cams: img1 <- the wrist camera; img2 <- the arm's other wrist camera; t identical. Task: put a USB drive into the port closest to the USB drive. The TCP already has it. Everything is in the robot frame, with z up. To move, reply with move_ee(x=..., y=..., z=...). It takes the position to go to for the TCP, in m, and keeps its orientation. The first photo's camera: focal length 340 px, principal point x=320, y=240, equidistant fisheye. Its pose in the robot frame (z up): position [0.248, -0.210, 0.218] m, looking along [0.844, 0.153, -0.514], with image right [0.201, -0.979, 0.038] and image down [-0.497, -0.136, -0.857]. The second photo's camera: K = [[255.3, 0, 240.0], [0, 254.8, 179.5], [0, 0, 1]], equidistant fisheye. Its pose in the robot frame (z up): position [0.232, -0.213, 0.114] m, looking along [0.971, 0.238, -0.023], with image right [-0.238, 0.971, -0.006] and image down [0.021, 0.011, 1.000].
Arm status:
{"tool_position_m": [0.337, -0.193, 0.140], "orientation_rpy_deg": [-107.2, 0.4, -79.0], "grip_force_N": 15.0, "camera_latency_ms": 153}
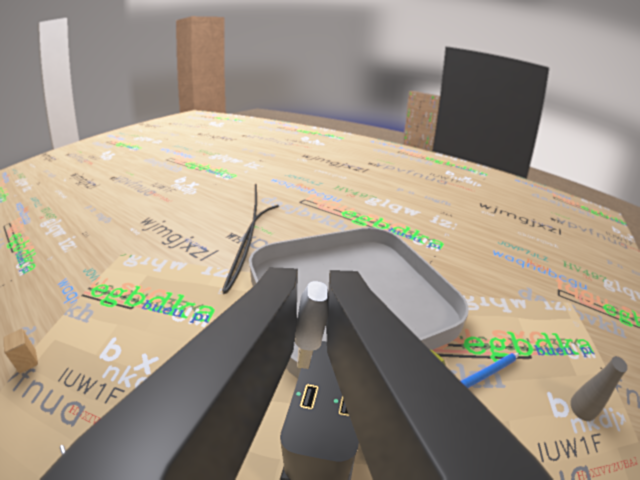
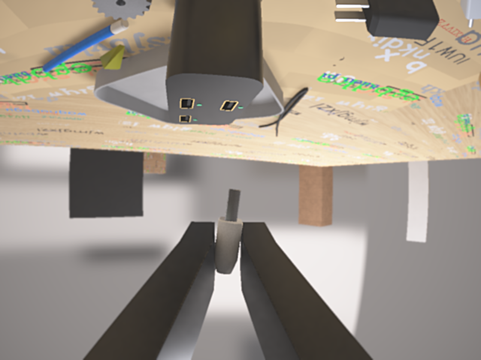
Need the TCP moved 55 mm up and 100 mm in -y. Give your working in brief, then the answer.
Now at [0.337, -0.193, 0.140]
Move by [0.000, -0.100, 0.055]
x: 0.337 + 0.000 = 0.337
y: -0.193 - 0.100 = -0.293
z: 0.140 + 0.055 = 0.195
Answer: move_ee(x=0.337, y=-0.293, z=0.195)
